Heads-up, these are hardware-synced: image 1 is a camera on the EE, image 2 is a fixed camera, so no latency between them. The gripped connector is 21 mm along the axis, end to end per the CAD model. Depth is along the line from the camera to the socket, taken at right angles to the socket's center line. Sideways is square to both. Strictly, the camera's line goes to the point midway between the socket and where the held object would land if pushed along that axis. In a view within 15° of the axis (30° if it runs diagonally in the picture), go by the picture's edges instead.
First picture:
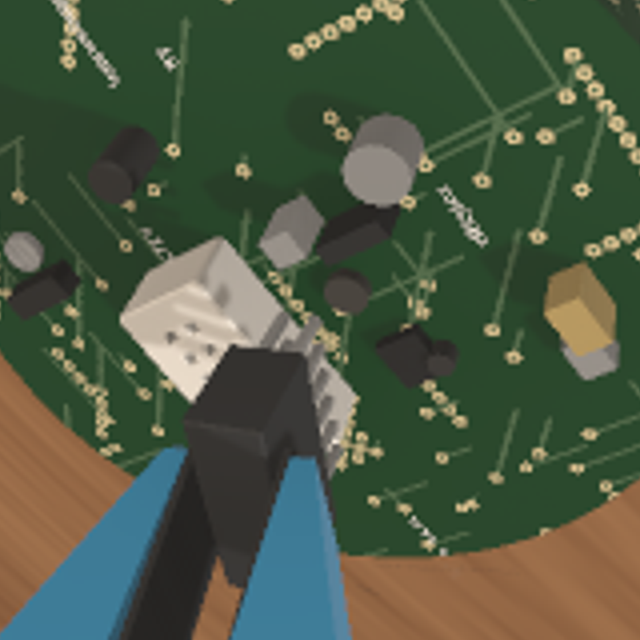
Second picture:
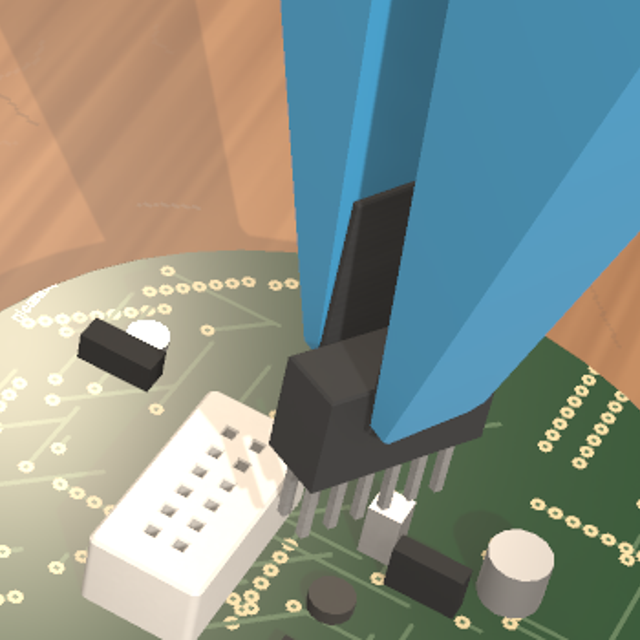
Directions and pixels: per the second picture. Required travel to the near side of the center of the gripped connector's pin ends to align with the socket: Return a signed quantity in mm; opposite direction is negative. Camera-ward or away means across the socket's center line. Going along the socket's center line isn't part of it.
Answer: -4.3
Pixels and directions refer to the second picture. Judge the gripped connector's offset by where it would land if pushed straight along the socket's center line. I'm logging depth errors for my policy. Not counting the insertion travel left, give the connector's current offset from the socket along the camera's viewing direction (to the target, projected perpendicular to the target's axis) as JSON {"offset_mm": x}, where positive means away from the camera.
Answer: {"offset_mm": -4.3}
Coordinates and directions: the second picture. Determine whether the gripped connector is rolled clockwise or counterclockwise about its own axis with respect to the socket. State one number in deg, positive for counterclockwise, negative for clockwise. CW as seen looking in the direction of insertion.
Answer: -30
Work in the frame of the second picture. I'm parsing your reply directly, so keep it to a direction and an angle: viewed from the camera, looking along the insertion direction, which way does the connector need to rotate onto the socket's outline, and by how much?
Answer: counterclockwise 30°
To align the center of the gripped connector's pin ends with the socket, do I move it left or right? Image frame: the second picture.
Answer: left
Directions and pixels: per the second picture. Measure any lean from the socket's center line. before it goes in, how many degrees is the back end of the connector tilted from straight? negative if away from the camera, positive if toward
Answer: -5°
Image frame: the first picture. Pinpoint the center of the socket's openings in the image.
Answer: [228, 386]
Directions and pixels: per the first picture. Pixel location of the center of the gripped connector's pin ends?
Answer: [311, 384]
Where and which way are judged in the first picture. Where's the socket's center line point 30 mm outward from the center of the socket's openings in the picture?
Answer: [143, 573]
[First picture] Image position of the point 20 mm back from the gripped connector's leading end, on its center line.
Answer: [245, 509]
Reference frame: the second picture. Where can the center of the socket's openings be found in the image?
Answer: [205, 487]
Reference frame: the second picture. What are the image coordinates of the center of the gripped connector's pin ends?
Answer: [360, 500]
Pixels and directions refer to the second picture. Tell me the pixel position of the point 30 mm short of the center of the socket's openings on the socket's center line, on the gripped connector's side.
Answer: [245, 292]
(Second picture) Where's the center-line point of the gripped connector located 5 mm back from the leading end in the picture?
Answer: [369, 466]
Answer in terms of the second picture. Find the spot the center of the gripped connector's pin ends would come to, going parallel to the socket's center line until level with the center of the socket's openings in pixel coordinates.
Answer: [346, 551]
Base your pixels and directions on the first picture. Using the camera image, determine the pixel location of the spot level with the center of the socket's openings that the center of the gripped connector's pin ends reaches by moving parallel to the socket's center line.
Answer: [331, 334]
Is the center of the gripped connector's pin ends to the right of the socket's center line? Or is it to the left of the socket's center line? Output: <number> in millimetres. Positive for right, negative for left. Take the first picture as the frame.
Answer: 8.5
